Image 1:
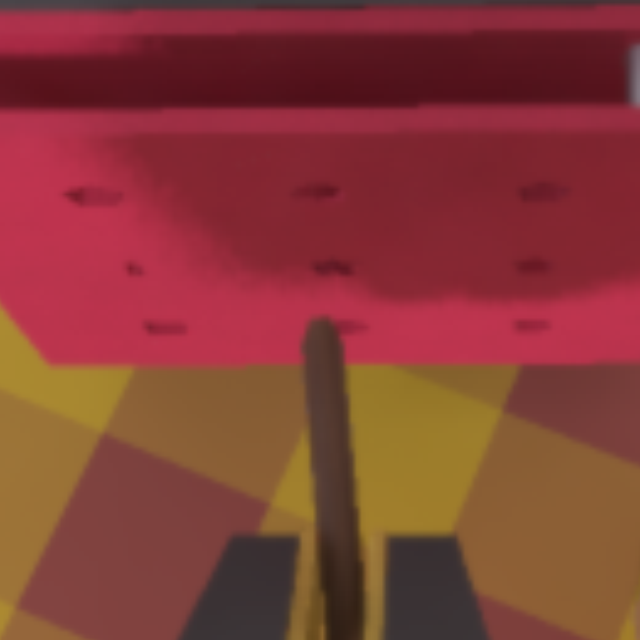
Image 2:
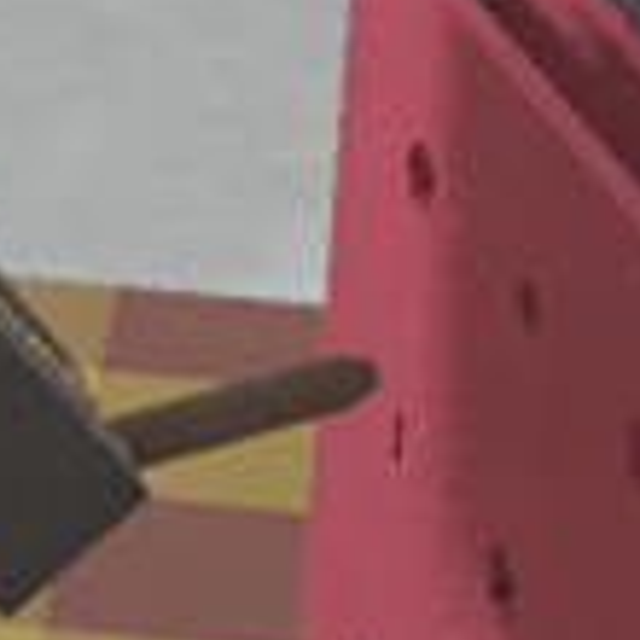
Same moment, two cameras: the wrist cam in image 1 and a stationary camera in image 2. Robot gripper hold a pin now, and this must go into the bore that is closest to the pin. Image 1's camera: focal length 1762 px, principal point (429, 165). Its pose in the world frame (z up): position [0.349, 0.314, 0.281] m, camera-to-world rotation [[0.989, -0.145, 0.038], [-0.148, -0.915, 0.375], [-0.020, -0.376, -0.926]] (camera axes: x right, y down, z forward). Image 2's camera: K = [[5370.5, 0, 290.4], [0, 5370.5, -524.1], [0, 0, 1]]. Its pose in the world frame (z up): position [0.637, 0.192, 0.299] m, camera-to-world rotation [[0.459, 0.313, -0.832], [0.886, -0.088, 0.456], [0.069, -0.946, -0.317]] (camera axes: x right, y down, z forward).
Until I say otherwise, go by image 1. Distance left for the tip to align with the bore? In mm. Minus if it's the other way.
0.5
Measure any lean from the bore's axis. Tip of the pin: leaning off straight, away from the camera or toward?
Toward
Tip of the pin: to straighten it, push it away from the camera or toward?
Away
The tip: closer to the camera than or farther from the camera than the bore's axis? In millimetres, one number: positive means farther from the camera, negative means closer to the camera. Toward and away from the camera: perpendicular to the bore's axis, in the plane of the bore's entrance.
3.7
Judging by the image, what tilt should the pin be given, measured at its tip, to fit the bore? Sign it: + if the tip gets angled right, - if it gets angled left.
6°
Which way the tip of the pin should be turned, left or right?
It should be turned to the right.
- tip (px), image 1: (320, 318)
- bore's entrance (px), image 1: (318, 194)
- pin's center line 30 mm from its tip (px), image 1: (347, 639)
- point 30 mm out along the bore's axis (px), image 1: (310, 504)
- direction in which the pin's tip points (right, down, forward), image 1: [-0.10, -0.96, 0.25]
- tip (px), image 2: (373, 372)
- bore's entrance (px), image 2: (525, 310)
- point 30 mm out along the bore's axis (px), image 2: (125, 350)
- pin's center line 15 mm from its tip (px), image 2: (179, 428)
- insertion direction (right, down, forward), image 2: [0.94, -0.04, 0.33]
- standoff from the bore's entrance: 11.3 mm
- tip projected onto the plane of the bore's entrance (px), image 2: (522, 357)
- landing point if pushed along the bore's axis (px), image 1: (322, 208)
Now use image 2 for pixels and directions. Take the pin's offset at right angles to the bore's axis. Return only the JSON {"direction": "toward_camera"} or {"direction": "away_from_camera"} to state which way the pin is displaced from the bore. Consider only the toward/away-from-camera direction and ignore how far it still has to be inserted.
{"direction": "away_from_camera"}
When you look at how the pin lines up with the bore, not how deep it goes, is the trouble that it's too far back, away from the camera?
Yes
